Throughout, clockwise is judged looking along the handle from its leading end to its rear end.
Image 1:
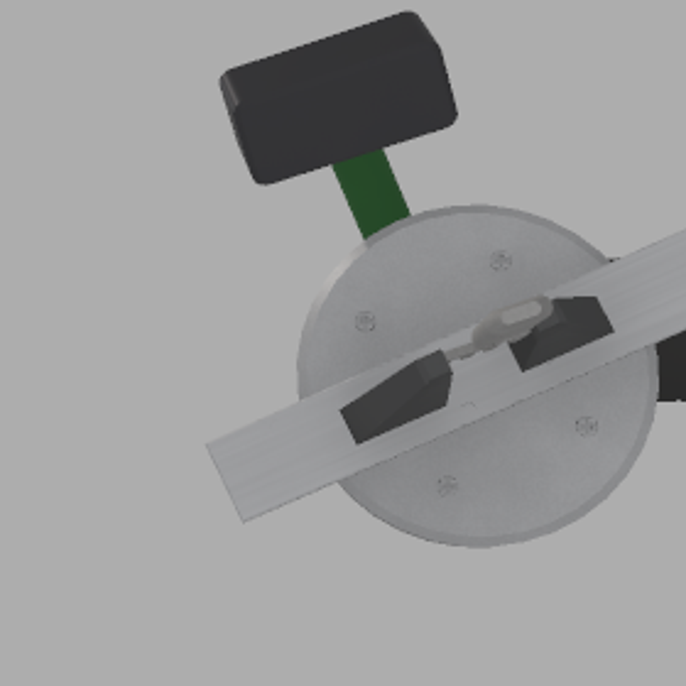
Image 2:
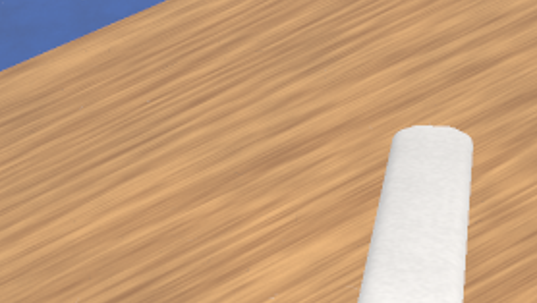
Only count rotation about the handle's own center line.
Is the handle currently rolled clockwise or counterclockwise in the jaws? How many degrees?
clockwise, 5°
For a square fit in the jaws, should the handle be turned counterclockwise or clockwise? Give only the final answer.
counterclockwise
